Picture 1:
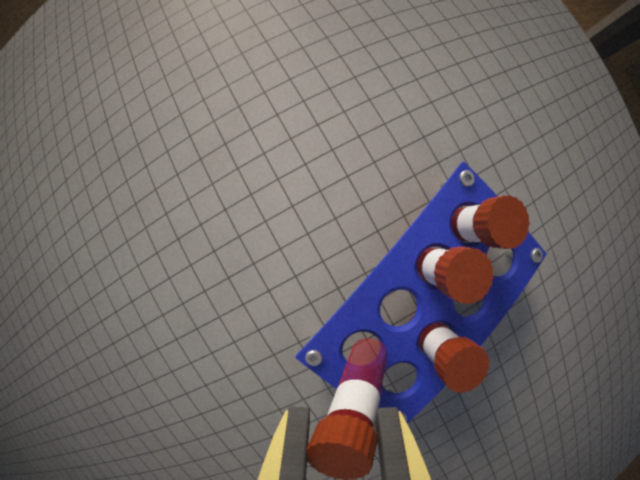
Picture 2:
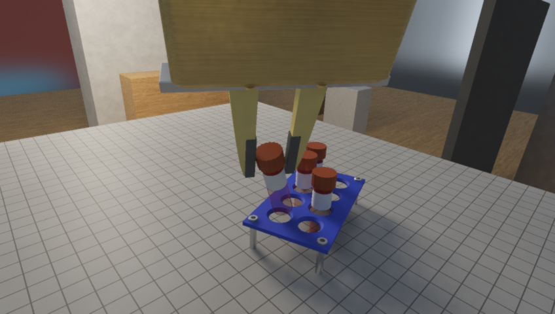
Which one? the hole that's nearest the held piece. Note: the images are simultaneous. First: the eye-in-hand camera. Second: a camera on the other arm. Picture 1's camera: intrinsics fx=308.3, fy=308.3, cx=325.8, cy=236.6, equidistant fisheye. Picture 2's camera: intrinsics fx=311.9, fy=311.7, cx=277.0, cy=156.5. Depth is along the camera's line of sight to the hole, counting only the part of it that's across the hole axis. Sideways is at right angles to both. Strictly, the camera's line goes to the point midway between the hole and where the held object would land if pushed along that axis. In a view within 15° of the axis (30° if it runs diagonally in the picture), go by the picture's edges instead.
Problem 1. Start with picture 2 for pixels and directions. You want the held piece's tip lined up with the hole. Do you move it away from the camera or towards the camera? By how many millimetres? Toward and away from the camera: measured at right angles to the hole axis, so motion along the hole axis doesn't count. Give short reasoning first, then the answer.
Picture 2: tip at x=282, y=208, hole at x=279, y=214
Picture 1: tip at x=369, y=351, hole at x=362, y=351
Let g be the gap along the axis, d the offset away from picture 2's camera, and s the offset to the right in picture 2
s ≈ 2.0 mm
In picture 2 it looks 4.6 mm out along the axis: 0.83 g + 0.56 d = 4.6
In picture 1 it looks 1.2 mm out along the axis: 0.39 g - 0.75 d + 0.53 s = 1.2
Solving: g = 4.2 mm, d = 2.0 mm
Final answer: towards, 2.0 mm

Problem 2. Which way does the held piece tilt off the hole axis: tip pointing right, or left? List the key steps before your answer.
Tip at x=282, y=208
50 mm back along its center line: x=269, y=156
If it were straight, that would be at x=286, y=144
The difference has a component of 15.5 px left
At about 1.56 px/mm, that's 15.5 / 1.56 = 9.9 mm
Its tail end leans asin(9.9 / 50) = 11° that way, so its tip points right
Final answer: right

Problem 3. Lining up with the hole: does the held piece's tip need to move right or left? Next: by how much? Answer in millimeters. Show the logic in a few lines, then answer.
Tip at x=282, y=208, hole at x=279, y=214
Gap along the axis ≈ 4.2 mm
Pushed straight in, it lands at x=282, y=213
Its miss has a component of 2.7 px right
Scale that way ≈ 1.37 px/mm
Offset = 2.7 / 1.37 = 2.0 mm
Final answer: left, 2.0 mm

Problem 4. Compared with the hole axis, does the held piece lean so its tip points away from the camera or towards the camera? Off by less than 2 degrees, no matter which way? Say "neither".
away
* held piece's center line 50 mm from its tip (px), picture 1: x=342, y=449
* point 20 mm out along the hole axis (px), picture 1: x=369, y=371
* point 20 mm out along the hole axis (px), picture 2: x=281, y=190
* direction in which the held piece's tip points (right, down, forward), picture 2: [0.18, 0.75, 0.64]
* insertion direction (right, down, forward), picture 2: [-0.04, 0.91, 0.40]
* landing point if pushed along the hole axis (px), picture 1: x=368, y=348
